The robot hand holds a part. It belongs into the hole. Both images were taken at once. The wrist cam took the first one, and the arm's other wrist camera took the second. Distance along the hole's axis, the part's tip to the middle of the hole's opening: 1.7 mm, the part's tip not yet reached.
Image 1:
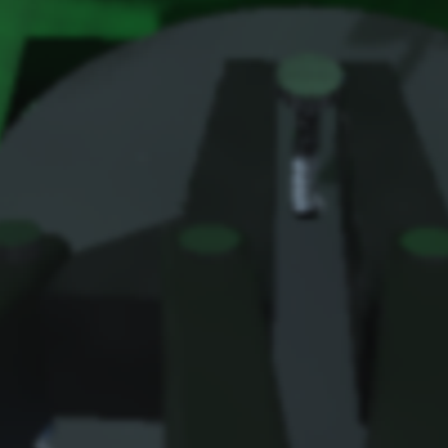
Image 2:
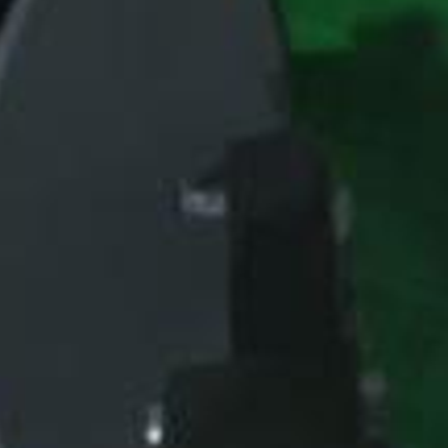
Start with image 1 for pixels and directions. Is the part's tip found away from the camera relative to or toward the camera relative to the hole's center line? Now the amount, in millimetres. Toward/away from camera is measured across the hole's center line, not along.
toward, 1 mm

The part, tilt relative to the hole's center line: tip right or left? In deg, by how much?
0°

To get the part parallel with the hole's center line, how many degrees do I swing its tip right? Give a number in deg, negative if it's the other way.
0
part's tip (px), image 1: x=304, y=203
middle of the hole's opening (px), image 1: x=307, y=207
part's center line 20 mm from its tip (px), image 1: x=309, y=78
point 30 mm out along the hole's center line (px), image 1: x=314, y=18
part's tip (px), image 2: x=189, y=202
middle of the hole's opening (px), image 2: x=181, y=199
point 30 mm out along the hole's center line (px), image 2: x=404, y=218
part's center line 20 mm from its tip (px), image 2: x=337, y=213
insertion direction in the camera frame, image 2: [-0.89, 0.01, 0.45]
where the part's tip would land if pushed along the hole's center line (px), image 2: x=177, y=201
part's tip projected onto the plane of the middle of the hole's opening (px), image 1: x=303, y=212

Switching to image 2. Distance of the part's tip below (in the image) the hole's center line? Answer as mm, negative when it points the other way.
0
